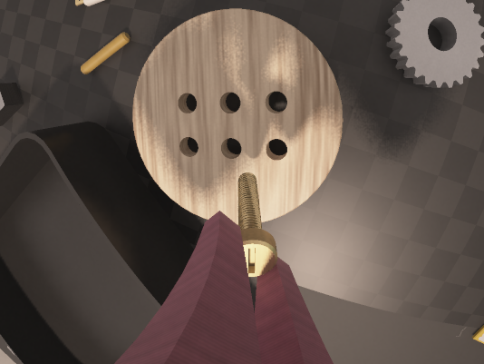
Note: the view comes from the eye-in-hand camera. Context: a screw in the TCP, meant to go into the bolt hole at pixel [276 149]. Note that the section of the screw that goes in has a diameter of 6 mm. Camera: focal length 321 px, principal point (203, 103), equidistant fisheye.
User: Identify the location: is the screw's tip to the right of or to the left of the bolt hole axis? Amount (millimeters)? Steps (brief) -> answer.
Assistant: Leading end at (247, 180), bolt hole at (276, 149)
Gap along the axis ≈ 10.6 mm
Pushed straight in, it lands at (253, 171)
Its miss has a component of 22.0 px left
Scale that way ≈ 2.88 px/mm
Offset = 22.0 / 2.88 = 7.6 mm
So: 7.6 mm left

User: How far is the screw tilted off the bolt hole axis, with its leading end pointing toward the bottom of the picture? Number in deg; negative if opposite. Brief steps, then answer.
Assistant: Leading end at (247, 180)
30 mm back along its center line: (250, 241)
If it were straight, that would be at (219, 217)
The difference has a component of 22.8 px toward the bottom of the picture
At about 3.79 px/mm, that's 22.8 / 3.79 = 6.0 mm
Its rear end leans asin(6.0 / 30) = 12° that way, so its leading end points toward the top of the picture
So: -12

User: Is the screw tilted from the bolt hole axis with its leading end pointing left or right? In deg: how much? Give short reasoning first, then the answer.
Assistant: Leading end at (247, 180)
30 mm back along its center line: (250, 241)
If it were straight, that would be at (219, 217)
The difference has a component of 31.0 px right
At about 4.21 px/mm, that's 31.0 / 4.21 = 7.4 mm
Its rear end leans asin(7.4 / 30) = 14° that way, so its leading end points left
So: 14 degrees left

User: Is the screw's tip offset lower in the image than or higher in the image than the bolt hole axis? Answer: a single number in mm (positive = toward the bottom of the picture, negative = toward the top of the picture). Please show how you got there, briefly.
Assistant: Leading end at (247, 180), bolt hole at (276, 149)
Gap along the axis ≈ 10.6 mm
Pushed straight in, it lands at (253, 171)
Its miss has a component of 23.0 px toward the bottom of the picture
Scale that way ≈ 2.84 px/mm
Offset = 23.0 / 2.84 = 8.1 mm
So: 8.1

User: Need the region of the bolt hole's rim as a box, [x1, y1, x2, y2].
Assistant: [265, 138, 287, 160]

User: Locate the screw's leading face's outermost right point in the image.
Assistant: (256, 179)

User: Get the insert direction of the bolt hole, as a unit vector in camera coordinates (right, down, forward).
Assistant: [0.34, -0.06, 0.94]

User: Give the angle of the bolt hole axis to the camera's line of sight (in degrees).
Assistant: 14

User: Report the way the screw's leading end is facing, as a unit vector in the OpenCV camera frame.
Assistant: [0.09, -0.27, 0.96]

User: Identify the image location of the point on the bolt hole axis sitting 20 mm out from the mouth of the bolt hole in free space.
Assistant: (267, 164)

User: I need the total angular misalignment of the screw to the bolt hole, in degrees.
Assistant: 18
